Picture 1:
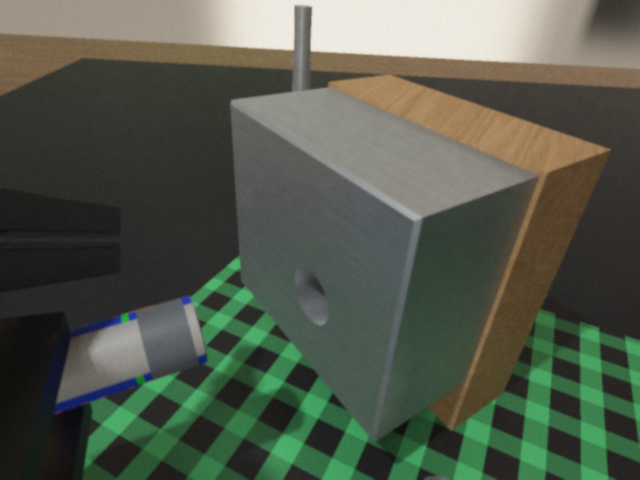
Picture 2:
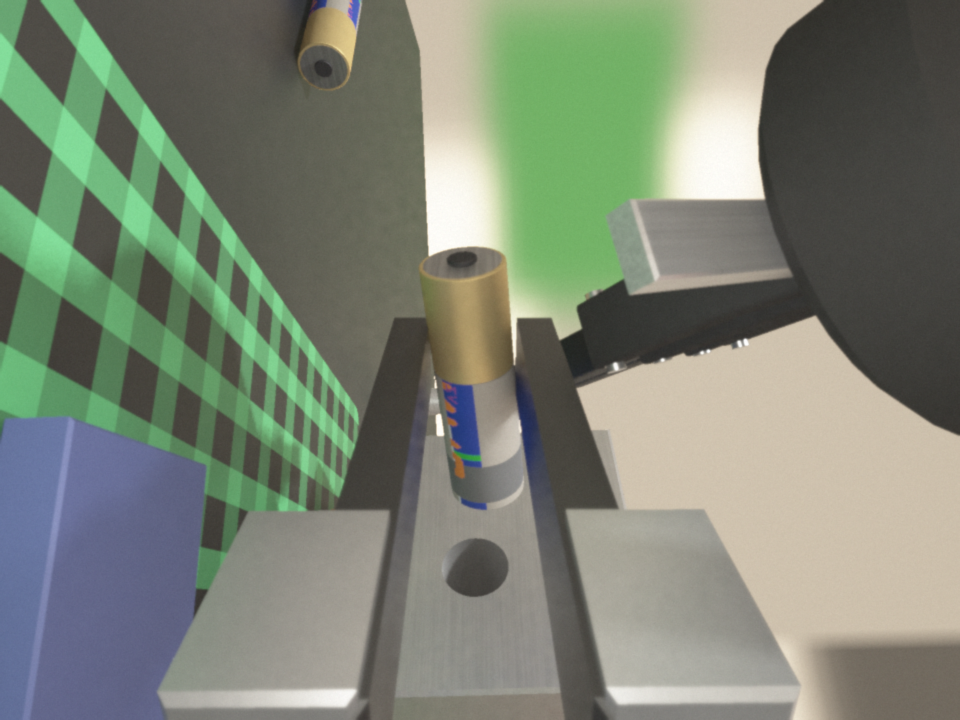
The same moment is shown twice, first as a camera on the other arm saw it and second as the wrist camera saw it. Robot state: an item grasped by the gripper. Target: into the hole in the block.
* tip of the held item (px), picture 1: (199, 328)
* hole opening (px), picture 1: (310, 296)
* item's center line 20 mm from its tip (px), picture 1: (129, 349)
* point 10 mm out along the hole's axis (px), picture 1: (286, 306)
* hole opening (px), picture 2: (475, 566)
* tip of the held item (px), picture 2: (487, 485)
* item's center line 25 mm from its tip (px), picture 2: (479, 415)
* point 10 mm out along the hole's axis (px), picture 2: (473, 548)
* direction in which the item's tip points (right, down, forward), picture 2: [0.09, 0.85, 0.51]
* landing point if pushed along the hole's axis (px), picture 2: (491, 565)
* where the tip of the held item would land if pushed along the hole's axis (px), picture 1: (310, 284)
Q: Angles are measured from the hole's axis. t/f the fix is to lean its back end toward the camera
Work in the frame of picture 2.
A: true
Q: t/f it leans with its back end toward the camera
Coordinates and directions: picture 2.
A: false
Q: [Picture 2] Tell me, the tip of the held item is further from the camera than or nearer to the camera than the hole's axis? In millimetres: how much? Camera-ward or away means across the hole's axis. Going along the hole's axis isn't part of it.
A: 0.1 mm further
